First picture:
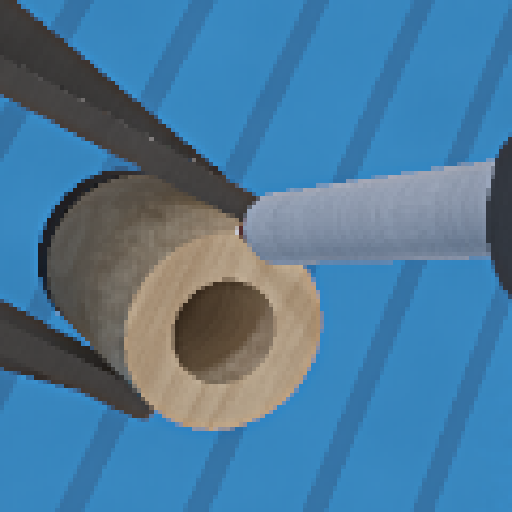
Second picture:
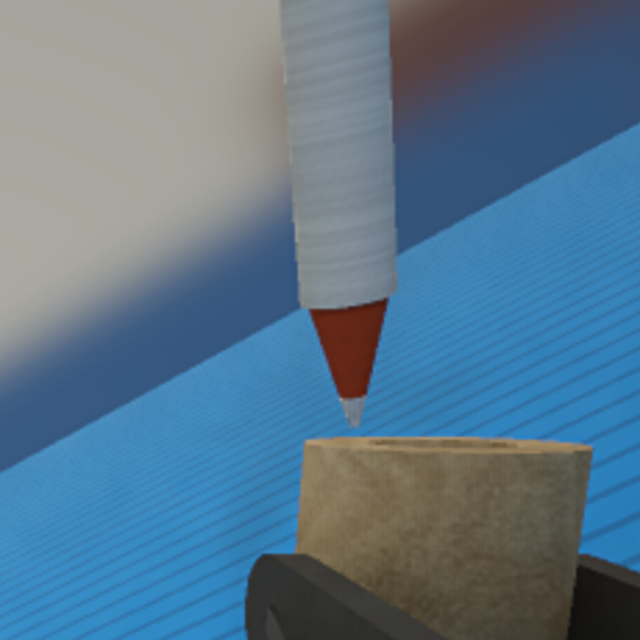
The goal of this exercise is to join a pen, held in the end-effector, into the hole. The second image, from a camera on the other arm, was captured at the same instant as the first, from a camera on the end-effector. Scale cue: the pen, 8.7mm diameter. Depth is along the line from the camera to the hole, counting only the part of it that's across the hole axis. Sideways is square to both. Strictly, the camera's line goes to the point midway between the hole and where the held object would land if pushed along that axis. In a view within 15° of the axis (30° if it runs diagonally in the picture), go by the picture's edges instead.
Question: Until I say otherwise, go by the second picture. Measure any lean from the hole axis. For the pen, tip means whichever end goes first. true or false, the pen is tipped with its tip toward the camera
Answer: false
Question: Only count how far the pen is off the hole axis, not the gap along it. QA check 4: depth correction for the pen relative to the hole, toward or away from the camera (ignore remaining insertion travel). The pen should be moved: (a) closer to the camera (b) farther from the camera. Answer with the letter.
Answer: b
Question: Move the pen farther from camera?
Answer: Yes
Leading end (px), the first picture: (239, 232)
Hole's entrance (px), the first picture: (224, 332)
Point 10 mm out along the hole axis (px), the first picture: (256, 357)
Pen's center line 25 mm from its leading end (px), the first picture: (318, 225)
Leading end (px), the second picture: (354, 426)
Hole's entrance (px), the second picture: (440, 443)
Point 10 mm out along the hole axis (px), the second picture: (450, 350)
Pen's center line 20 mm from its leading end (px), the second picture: (344, 226)
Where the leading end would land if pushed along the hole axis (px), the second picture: (352, 449)
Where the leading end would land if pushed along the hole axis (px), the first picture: (231, 227)
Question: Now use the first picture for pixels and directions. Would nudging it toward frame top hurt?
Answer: Yes
